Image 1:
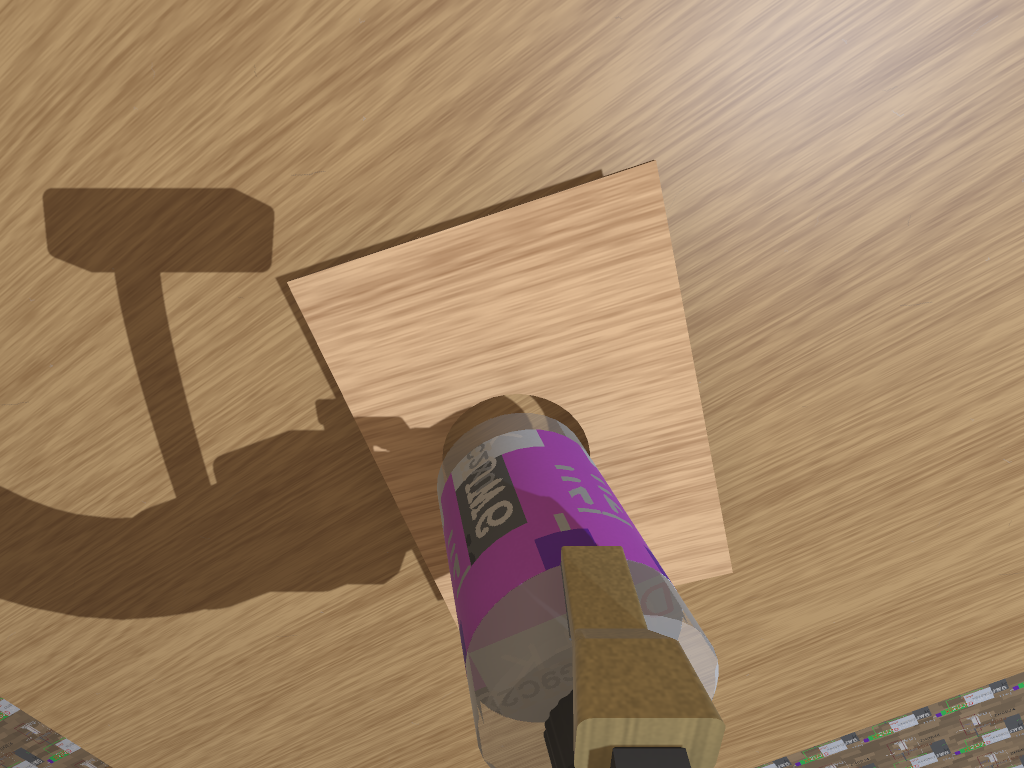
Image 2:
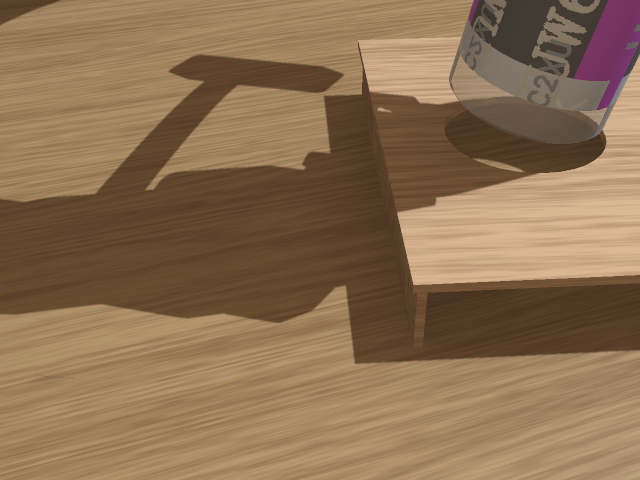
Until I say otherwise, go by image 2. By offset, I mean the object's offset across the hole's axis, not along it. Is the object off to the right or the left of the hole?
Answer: It's off to the left.

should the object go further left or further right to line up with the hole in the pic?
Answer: further right

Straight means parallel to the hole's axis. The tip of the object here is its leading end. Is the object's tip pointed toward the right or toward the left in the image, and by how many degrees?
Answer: Toward the left, 12°

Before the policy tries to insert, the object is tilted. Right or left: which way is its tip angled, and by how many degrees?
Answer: Left, 12 degrees

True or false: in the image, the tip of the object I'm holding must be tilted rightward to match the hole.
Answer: True
